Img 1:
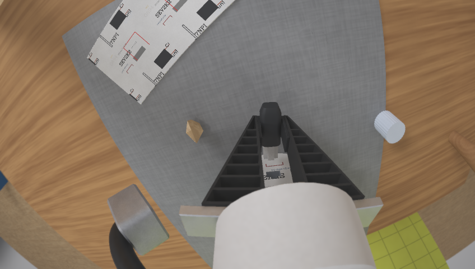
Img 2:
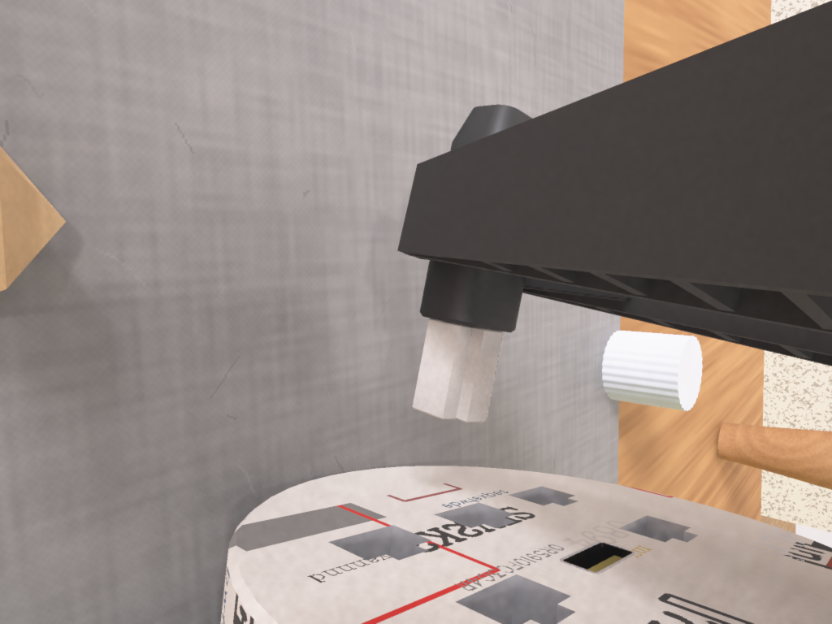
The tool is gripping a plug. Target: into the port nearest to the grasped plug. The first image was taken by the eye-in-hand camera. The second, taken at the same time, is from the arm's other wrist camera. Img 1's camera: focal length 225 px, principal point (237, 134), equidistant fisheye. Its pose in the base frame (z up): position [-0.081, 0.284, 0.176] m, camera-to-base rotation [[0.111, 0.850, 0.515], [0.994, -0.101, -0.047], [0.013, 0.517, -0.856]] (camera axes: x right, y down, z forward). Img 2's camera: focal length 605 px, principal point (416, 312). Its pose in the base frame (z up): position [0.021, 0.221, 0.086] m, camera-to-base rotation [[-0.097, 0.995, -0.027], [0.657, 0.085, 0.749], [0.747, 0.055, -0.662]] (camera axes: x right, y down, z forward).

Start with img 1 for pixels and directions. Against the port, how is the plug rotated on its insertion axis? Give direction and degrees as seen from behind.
Clockwise 2°
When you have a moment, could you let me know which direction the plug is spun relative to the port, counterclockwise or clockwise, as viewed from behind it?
Clockwise
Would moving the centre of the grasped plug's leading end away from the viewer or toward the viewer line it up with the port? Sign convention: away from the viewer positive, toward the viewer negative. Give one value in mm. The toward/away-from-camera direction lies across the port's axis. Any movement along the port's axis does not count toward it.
-5.6
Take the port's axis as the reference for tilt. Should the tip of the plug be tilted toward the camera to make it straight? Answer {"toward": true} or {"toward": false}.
{"toward": true}
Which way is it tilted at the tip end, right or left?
left
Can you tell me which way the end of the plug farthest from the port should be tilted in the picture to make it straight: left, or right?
Left
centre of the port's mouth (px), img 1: (273, 173)
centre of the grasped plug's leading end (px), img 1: (270, 156)
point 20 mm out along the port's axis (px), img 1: (273, 155)
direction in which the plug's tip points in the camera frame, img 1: [0.09, 0.79, 0.60]
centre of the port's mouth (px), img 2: (475, 514)
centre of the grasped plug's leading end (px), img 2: (450, 413)
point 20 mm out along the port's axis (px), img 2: (487, 389)
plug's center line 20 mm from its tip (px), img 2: (473, 294)
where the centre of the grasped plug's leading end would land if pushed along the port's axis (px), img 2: (441, 506)
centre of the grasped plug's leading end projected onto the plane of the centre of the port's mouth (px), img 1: (270, 169)
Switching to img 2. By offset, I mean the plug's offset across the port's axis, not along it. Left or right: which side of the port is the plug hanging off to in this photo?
left
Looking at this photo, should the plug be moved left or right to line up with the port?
It should be moved right.
